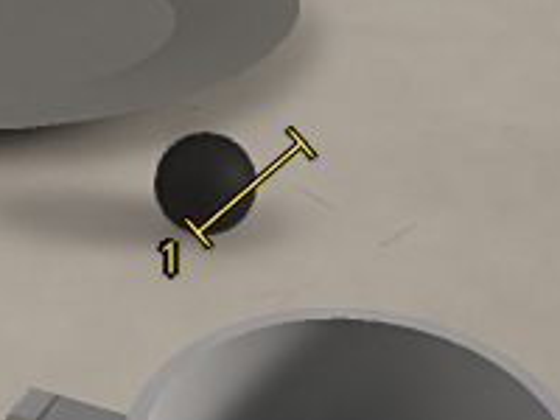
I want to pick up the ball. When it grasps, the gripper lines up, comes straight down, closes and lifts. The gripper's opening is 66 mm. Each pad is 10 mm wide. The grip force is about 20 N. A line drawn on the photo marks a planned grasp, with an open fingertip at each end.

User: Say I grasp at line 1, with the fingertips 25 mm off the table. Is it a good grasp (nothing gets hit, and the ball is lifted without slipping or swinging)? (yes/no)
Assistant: no
